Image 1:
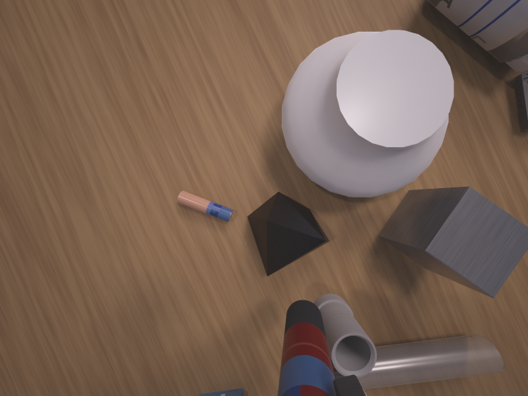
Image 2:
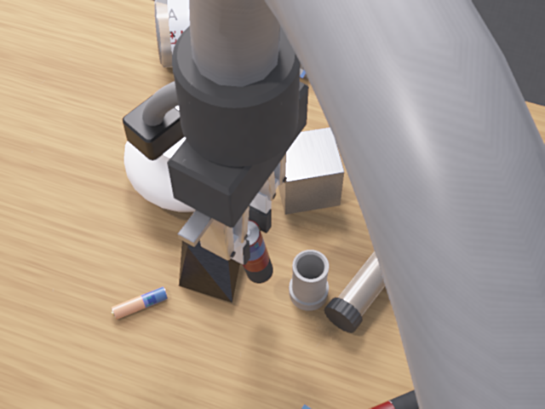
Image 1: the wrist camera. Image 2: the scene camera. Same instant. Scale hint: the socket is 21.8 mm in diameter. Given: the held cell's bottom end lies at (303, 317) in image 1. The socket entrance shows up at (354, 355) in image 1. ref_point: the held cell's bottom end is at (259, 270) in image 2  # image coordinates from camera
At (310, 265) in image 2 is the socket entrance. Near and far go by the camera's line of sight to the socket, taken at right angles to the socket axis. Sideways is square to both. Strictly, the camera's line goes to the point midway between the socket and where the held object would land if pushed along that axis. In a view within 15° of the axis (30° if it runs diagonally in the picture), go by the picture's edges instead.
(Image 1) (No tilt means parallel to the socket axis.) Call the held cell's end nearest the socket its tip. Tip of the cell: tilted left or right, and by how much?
Right by 7°
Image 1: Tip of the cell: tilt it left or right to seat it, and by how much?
Left by 7°
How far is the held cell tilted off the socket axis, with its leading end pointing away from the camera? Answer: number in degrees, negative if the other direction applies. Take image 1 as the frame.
+5
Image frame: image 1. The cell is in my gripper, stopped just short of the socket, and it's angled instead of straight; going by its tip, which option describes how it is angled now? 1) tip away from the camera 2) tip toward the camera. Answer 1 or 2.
1
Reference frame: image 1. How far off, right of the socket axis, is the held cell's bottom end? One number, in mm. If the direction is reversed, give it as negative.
-18.0
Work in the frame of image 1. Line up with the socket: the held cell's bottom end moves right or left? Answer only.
Right
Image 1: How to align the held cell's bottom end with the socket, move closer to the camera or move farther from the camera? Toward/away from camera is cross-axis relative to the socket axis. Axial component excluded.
Farther
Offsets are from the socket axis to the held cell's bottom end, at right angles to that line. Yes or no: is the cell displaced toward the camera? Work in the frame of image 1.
Yes
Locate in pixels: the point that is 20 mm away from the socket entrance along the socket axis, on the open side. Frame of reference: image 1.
(371, 385)
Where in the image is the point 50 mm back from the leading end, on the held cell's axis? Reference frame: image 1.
(307, 392)
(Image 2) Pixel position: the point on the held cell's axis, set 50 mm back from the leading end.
(249, 244)
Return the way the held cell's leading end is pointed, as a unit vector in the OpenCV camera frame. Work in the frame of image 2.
[0.13, 0.44, 0.89]
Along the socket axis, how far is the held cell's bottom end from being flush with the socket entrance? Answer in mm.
1.6 mm
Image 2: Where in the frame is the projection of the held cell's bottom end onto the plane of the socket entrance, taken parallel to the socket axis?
(259, 271)
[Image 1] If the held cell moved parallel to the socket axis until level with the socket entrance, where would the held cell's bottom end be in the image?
(303, 315)
